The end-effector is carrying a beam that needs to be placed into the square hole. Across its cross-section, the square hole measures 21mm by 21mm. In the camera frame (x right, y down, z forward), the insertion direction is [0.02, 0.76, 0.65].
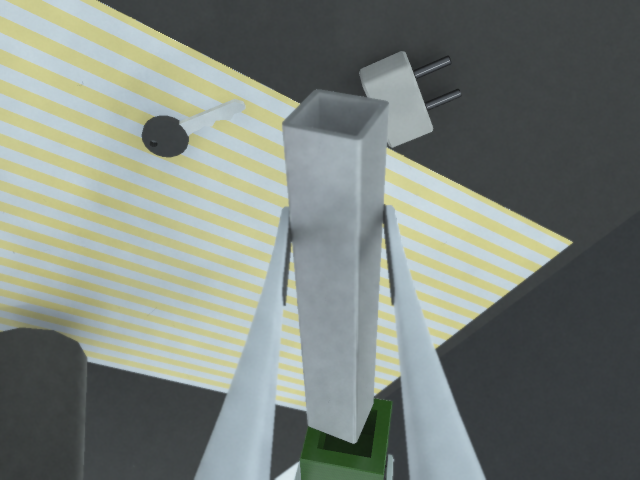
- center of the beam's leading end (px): (340, 412)
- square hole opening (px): (348, 428)
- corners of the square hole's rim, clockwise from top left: (327, 401), (377, 410), (371, 457), (316, 448)
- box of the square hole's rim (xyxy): [316, 401, 377, 457]
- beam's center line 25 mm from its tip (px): (340, 373)
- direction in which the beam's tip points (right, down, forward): [0.03, 0.76, 0.65]
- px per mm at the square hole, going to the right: 2.5
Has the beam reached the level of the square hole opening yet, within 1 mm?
no
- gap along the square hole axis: 12 mm
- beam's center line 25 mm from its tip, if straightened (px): (341, 373)
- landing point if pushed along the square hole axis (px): (340, 429)
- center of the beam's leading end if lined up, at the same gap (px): (348, 411)
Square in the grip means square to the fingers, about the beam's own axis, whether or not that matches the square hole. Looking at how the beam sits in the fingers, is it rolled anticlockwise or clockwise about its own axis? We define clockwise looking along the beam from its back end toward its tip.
clockwise
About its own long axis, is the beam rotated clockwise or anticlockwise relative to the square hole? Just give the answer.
clockwise
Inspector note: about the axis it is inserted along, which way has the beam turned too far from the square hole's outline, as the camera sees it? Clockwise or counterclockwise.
clockwise
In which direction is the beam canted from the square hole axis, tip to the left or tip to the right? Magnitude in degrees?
1° right
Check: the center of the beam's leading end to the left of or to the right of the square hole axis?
left
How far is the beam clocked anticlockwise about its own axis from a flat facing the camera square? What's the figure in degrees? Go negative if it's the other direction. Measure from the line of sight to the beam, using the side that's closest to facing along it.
-23
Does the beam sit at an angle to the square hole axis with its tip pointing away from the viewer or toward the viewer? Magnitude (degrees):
0°
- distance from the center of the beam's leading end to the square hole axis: 3 mm
